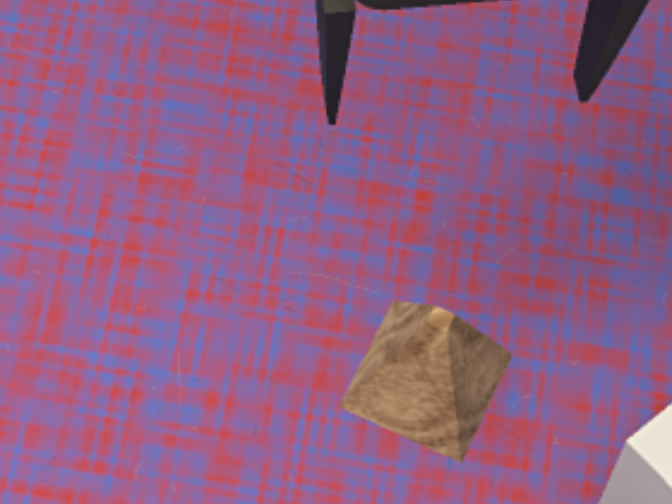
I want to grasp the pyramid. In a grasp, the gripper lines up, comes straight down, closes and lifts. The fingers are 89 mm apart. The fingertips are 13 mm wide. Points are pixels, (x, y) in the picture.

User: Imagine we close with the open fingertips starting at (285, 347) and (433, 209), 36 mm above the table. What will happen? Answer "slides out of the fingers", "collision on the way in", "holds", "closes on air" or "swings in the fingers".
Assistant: closes on air
